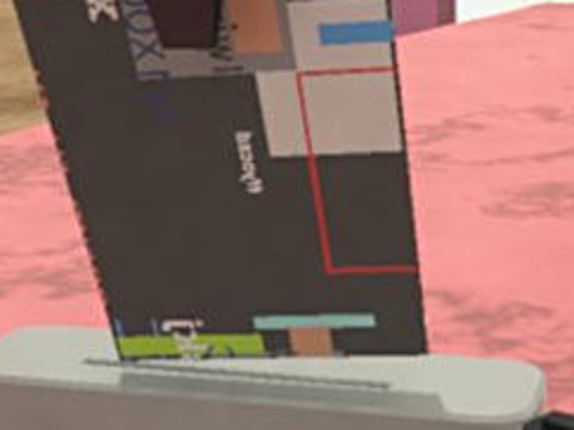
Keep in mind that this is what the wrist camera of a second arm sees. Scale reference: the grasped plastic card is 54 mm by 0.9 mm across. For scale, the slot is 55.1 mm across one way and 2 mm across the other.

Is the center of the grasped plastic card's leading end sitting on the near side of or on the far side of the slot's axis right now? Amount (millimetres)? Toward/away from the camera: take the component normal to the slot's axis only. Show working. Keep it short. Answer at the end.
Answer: Bottom at [271, 357], slot at [233, 372]
Gap along the axis ≈ 3.6 mm
Pushed straight in, it lands at [272, 377]
Its miss has a component of 6.0 px to the near side
Scale that way ≈ 1.95 px/mm
Offset = 6.0 / 1.95 = 3.1 mm
=> 3.1 mm to the near side
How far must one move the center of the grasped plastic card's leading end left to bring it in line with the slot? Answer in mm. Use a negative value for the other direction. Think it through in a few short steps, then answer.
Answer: Bottom at [271, 357], slot at [233, 372]
Gap along the axis ≈ 3.6 mm
Pushed straight in, it lands at [272, 377]
Its miss has a component of 38.8 px right
Scale that way ≈ 5.82 px/mm
Offset = 38.8 / 5.82 = 6.7 mm
=> 6.7
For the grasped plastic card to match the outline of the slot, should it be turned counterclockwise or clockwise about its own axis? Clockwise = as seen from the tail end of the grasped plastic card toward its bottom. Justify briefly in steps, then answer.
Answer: Across its bottom, its midline runs from [128, 360] to [421, 355]
Matched to the slot, that would run from [131, 352] to [419, 363]
So it's rolled about 5° counterclockwise
=> Clockwise
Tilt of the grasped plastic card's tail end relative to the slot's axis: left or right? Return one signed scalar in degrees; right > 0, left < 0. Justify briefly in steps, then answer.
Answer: Bottom at [271, 357]
50 mm back along its center line: [215, 83]
If it were straight, that would be at [262, 48]
The difference has a component of 47.5 px left
At about 6.68 px/mm, that's 47.5 / 6.68 = 7.1 mm
Its tail end leans asin(7.1 / 50) = 8° that way, so its bottom points right
=> -8
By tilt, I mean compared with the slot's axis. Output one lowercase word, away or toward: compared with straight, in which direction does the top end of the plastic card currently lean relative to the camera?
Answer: toward
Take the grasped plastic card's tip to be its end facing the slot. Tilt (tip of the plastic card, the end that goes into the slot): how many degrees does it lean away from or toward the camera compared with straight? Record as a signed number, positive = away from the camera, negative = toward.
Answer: 18°
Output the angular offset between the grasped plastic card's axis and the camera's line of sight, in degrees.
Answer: 54
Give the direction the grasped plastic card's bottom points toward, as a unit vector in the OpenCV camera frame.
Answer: [0.13, 0.70, 0.70]
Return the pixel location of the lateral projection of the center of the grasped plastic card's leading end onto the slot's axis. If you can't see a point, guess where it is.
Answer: [232, 353]
